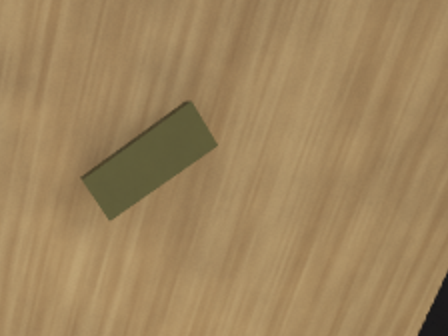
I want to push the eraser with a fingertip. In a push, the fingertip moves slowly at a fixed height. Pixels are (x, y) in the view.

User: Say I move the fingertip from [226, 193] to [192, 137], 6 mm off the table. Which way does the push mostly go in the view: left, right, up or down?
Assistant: up

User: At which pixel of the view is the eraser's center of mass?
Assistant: [147, 162]

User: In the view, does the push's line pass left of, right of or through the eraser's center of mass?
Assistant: Right of it

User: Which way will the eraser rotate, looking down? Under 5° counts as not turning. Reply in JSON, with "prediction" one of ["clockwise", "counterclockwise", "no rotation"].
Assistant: {"prediction": "counterclockwise"}
